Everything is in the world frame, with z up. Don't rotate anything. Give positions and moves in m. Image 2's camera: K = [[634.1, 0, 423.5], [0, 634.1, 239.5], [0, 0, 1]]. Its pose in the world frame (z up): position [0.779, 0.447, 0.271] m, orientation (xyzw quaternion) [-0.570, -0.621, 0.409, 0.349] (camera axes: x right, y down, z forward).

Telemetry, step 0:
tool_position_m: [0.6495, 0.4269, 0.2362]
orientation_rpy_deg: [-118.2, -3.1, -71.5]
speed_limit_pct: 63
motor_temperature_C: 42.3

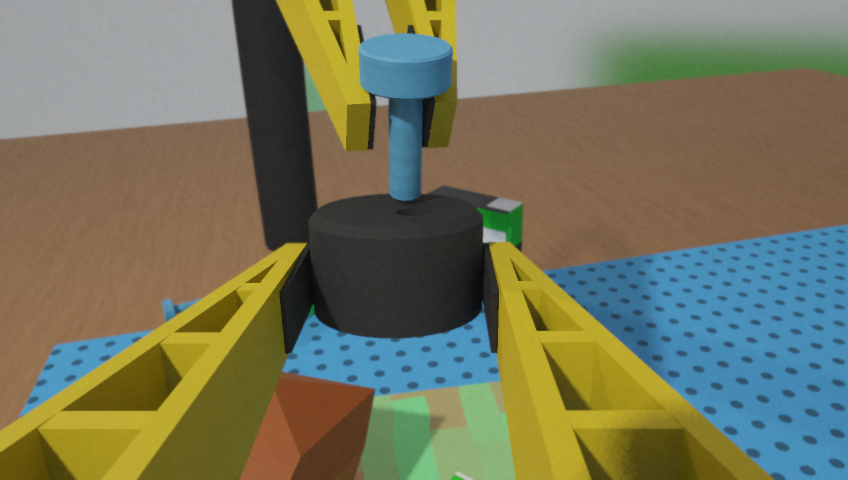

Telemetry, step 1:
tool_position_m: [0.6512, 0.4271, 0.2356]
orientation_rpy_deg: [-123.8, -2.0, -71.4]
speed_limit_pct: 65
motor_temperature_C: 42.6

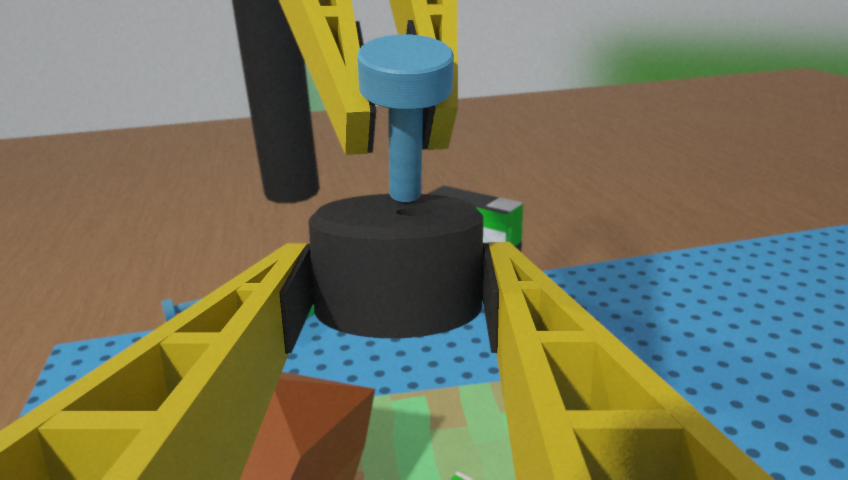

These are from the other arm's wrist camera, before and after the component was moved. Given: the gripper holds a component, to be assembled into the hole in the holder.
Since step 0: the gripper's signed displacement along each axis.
[0.0017, 0.0002, -0.0006]
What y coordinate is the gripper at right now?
0.4271
